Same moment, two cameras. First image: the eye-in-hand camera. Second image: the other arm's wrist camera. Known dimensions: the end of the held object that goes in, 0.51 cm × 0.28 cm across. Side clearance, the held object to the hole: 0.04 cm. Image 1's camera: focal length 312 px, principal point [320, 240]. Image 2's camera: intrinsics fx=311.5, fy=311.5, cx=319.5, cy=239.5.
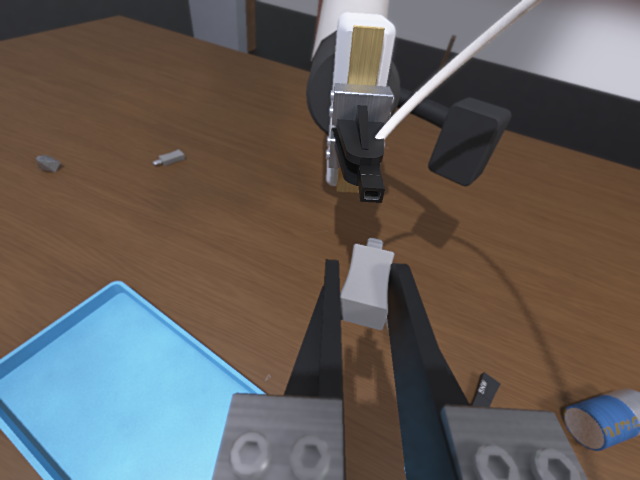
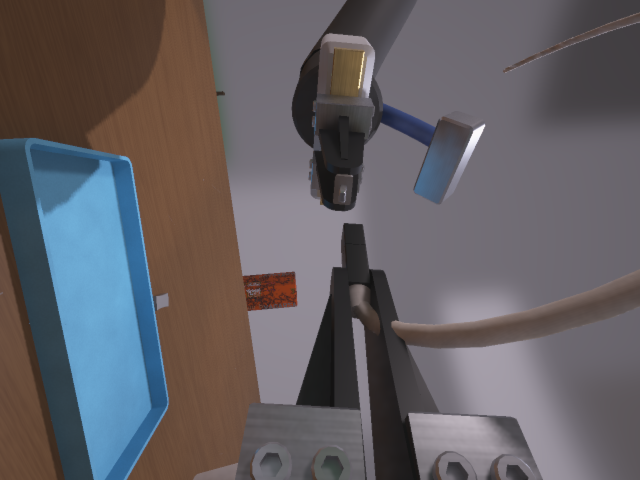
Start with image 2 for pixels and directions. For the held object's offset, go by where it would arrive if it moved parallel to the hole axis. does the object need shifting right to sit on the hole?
yes

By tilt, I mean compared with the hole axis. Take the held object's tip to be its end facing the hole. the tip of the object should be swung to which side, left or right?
right

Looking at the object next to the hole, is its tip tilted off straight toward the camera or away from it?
Its tip is tilted off toward the camera.

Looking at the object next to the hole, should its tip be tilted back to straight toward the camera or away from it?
Its tip should be tilted back away from the camera.
